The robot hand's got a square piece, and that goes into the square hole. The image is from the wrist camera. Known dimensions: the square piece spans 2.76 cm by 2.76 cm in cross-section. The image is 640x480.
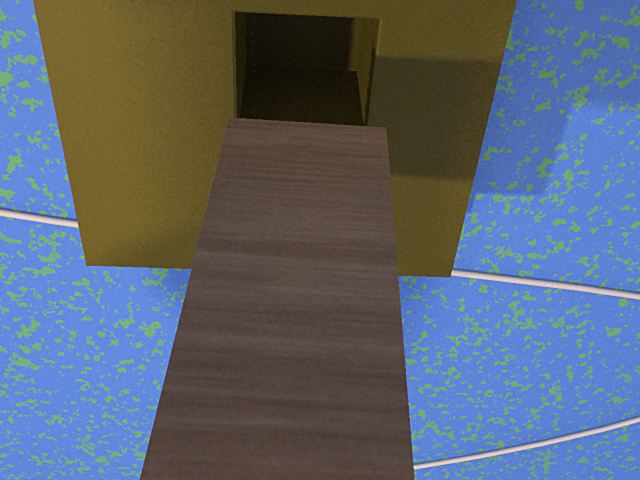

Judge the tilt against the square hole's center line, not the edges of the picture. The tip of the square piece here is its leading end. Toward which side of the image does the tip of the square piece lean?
Right
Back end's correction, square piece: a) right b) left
a
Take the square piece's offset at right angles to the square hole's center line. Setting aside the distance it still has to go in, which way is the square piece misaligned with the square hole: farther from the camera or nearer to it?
Farther
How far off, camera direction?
7.2 mm too far from the camera.
